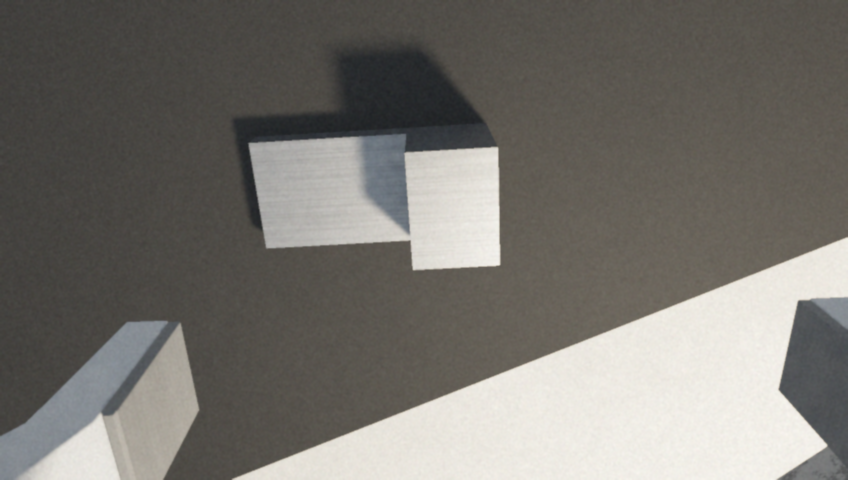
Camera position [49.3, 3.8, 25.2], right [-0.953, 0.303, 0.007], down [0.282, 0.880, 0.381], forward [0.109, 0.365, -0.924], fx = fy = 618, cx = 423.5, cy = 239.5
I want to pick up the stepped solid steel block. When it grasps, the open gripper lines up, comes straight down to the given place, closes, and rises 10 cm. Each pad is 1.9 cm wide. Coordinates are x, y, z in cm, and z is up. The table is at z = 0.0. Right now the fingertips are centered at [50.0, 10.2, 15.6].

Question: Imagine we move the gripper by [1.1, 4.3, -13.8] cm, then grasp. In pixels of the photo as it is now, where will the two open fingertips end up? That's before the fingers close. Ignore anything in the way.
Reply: [324, 267] and [586, 258]

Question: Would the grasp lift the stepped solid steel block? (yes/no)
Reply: no
